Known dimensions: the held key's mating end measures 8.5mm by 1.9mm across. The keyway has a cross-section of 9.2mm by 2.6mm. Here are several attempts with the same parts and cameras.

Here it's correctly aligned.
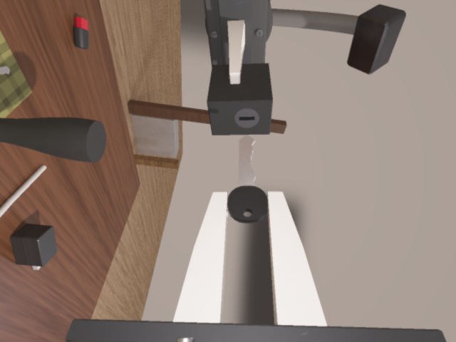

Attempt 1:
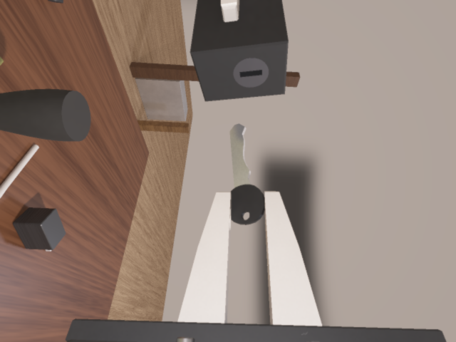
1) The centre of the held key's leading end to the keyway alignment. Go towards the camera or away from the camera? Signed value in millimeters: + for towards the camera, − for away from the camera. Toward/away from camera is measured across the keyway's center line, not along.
31

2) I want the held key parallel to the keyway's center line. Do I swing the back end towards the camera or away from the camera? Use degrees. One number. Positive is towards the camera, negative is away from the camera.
6

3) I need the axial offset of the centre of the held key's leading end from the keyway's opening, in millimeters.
1 mm

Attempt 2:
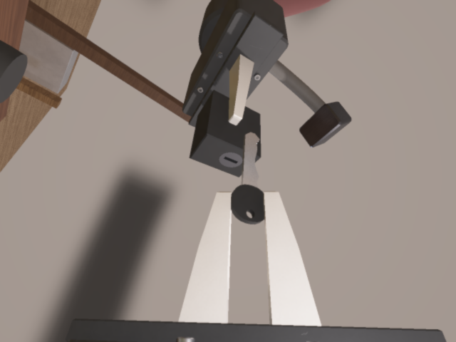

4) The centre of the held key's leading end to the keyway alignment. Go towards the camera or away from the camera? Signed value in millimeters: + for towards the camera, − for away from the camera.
-23

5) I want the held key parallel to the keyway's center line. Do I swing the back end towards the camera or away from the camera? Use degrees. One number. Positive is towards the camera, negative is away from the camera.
1

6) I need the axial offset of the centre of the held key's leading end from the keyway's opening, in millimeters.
0 mm

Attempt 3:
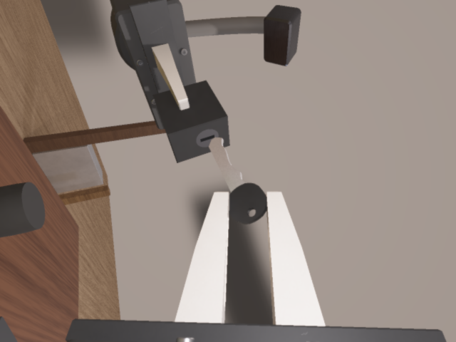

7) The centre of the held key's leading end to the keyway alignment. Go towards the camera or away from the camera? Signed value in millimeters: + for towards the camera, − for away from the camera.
-12

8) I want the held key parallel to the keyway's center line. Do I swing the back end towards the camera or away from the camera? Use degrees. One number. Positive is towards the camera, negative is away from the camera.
1

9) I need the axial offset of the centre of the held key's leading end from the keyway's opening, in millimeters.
15 mm

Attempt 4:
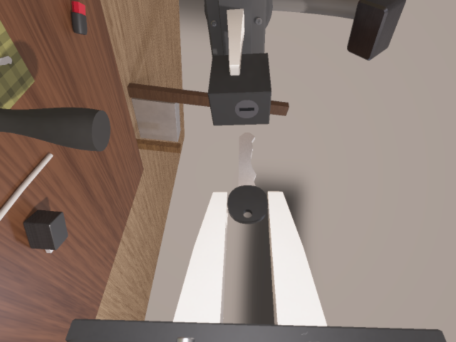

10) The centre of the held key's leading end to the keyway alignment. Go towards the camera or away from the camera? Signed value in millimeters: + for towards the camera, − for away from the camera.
-5

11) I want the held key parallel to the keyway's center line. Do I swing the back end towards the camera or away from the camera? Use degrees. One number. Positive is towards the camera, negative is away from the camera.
0

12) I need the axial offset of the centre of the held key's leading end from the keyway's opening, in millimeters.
25 mm

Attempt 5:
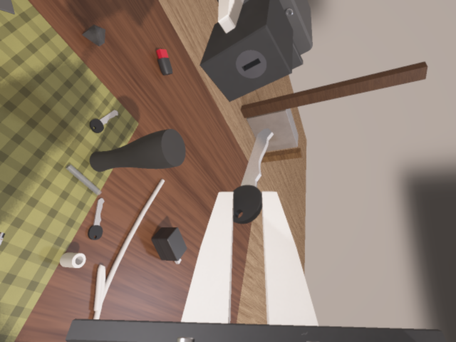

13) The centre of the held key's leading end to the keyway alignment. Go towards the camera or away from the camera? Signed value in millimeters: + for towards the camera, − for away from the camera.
26

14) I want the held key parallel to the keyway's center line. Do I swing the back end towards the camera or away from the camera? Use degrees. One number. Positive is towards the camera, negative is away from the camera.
7

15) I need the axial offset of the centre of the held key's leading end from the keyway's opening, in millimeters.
15 mm

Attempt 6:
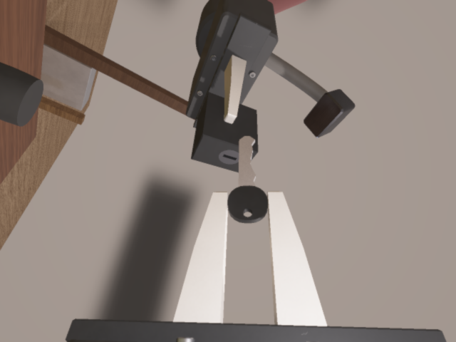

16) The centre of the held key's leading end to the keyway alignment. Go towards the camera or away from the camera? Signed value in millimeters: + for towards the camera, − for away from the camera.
-25

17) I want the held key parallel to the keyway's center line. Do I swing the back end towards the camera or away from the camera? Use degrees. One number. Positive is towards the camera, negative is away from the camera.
-3

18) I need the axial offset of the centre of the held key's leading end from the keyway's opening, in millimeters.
6 mm

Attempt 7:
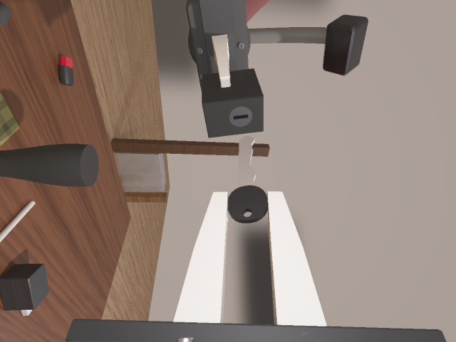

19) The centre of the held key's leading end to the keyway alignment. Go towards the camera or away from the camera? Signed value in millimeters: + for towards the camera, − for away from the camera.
-2

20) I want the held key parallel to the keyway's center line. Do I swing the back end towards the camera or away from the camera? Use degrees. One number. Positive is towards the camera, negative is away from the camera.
5

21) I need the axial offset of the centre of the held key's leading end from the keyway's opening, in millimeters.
24 mm
